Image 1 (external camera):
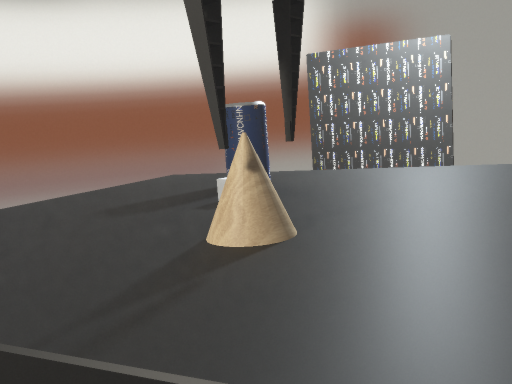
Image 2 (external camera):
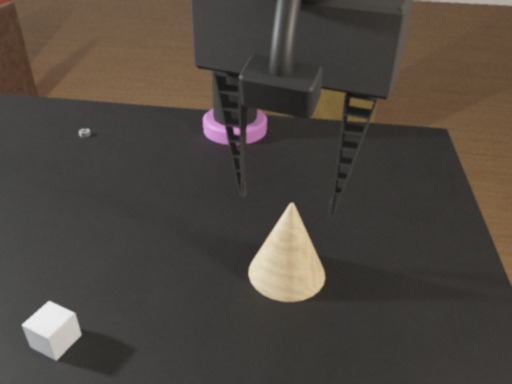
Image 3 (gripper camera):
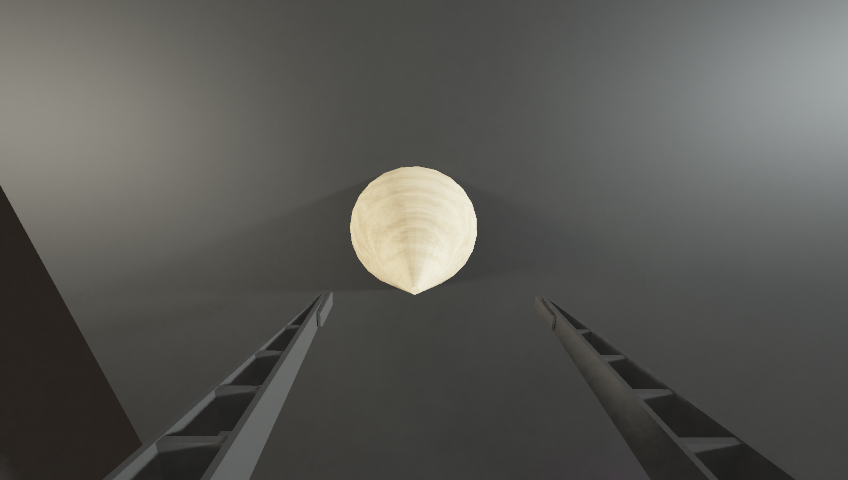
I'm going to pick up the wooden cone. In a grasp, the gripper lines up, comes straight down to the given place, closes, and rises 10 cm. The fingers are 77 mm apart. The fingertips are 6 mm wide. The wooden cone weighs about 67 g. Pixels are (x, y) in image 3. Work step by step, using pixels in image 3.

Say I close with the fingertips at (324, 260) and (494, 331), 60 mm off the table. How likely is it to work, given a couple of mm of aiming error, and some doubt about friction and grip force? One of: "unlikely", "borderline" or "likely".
Way in: clear.
The fingers overlap it by 3 mm from their tips.
They only catch its edge, so the first finger pushes it aside.
Answer: unlikely
